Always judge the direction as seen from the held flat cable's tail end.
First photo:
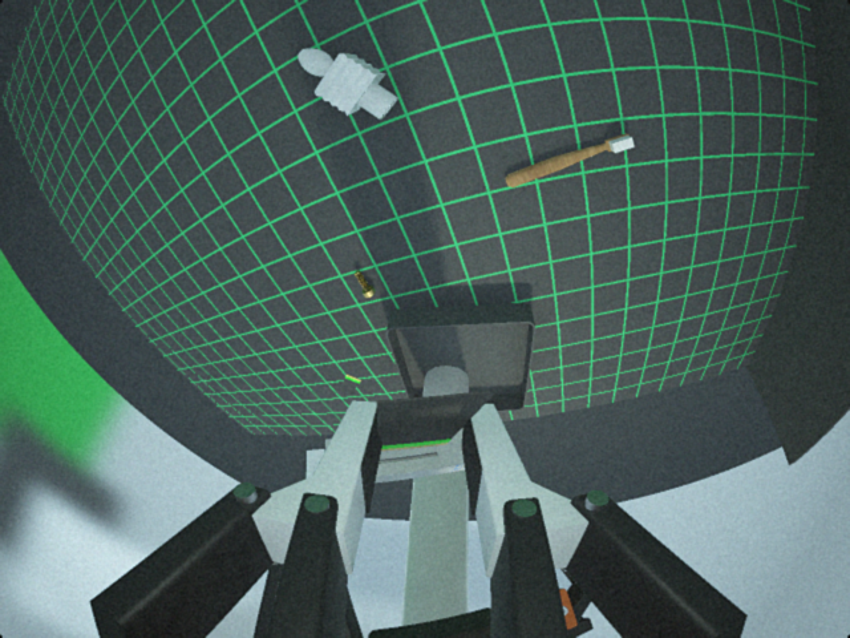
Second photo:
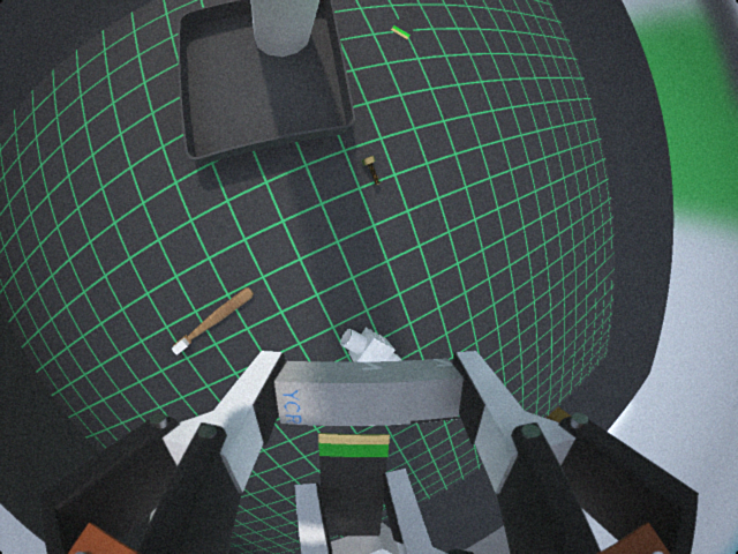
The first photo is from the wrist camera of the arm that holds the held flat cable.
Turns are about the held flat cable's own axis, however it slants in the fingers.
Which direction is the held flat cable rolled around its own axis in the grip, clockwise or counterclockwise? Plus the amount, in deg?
counterclockwise, 8.7°
